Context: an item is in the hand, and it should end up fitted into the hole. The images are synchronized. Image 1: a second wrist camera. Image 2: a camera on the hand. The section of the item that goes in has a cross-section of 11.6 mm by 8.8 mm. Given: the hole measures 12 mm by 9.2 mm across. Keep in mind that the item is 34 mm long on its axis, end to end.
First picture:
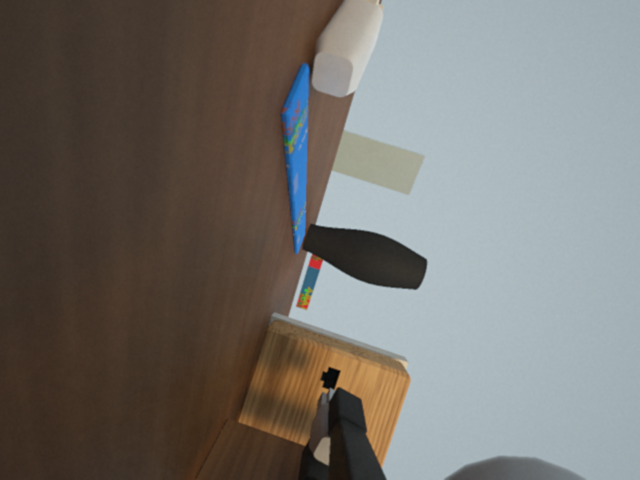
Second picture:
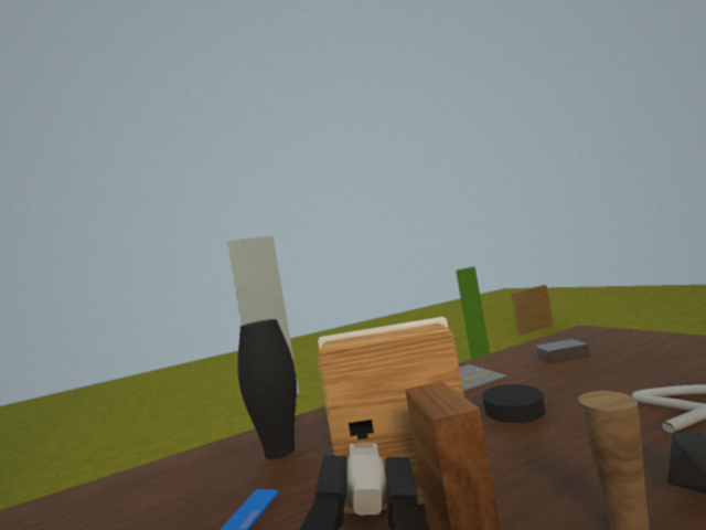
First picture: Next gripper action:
Tilt the item's back end 3 deg nearer to the camera, pivoting on its tip. Twist it 10 deg anticlockwise, as seen from its back end. Shift the item 1.1 mm nearer to the camera. Then guide it straight in.
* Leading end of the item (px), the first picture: (330, 401)
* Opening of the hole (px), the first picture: (331, 378)
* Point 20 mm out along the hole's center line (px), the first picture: (331, 396)
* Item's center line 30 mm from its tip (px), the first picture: (328, 443)
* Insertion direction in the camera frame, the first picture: [0.04, 0.01, 1.00]
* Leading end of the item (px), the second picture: (363, 451)
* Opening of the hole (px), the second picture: (361, 427)
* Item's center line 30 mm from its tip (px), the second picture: (367, 493)
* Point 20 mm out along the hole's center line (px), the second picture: (360, 448)
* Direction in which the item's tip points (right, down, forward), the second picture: [-0.02, 0.02, 1.00]
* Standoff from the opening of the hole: 22.7 mm
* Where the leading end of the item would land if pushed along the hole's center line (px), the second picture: (363, 427)
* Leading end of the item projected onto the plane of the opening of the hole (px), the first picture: (330, 381)
